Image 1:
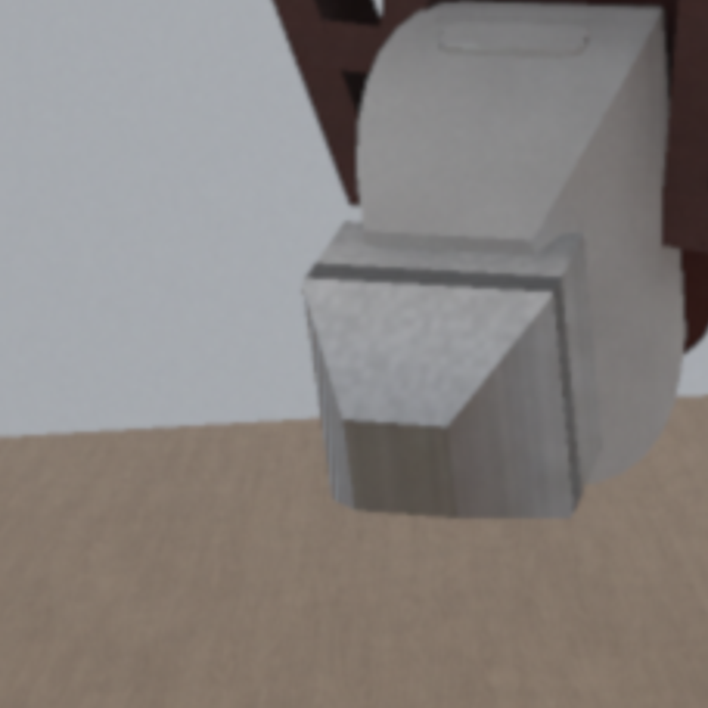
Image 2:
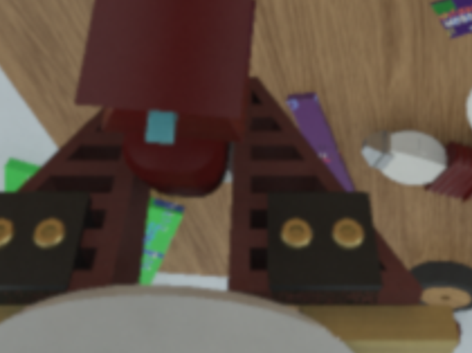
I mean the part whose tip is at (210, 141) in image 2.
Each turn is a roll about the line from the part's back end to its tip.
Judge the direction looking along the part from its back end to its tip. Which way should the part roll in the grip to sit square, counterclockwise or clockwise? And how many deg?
5° counterclockwise

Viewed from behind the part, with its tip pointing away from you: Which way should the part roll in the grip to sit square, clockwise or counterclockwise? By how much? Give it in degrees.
5° counterclockwise

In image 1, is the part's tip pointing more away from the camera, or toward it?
Toward

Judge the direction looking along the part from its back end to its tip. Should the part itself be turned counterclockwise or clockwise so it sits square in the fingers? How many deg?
5° counterclockwise
